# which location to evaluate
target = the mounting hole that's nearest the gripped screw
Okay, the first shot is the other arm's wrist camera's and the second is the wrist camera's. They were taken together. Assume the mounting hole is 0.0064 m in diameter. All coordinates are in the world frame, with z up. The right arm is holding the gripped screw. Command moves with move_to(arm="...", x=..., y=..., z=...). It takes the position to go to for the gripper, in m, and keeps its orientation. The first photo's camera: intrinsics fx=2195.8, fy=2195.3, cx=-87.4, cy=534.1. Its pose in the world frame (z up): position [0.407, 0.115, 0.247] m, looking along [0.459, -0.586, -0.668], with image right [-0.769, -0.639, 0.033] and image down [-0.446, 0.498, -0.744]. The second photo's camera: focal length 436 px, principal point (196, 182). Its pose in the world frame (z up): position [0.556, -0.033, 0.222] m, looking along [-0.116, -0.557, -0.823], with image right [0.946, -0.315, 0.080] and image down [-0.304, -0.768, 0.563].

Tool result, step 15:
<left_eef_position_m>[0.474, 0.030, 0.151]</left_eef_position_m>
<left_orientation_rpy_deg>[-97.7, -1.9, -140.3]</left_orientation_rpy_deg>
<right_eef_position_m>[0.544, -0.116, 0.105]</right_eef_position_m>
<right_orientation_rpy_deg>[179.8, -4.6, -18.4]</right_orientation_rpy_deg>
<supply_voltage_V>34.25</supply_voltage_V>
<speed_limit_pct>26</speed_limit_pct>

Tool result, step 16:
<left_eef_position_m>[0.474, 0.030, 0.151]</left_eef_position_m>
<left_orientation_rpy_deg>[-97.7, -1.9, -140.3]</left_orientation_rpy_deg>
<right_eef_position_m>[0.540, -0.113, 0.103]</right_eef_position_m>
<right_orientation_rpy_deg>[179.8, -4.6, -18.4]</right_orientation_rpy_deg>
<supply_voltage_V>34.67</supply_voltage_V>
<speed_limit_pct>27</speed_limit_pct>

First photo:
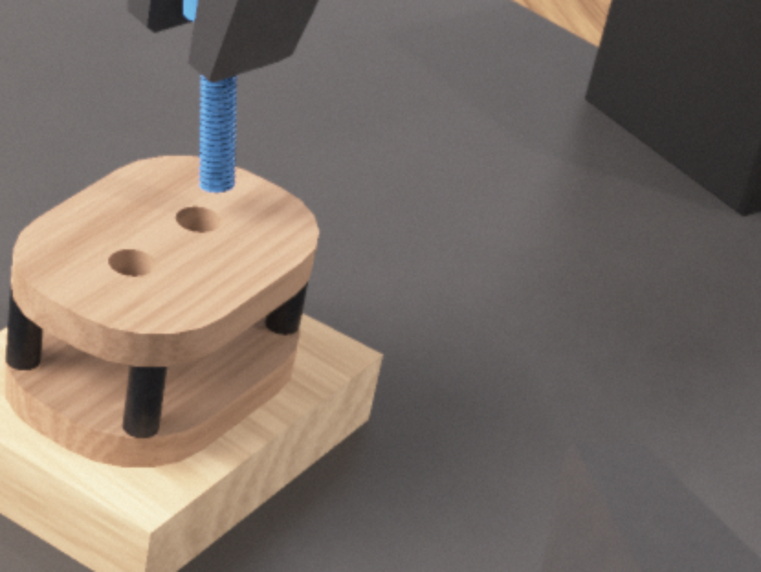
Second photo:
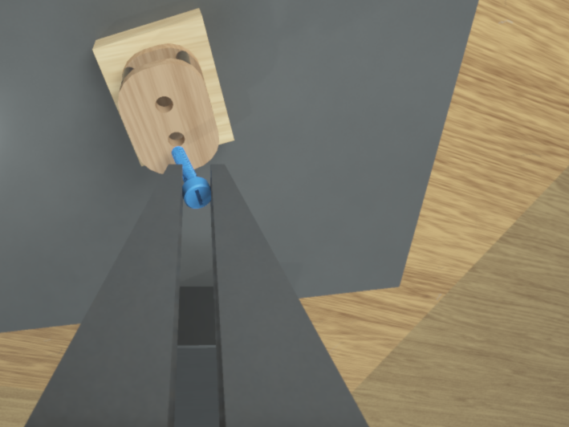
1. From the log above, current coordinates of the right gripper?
[0.540, -0.113, 0.103]
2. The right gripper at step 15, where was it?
[0.544, -0.116, 0.105]
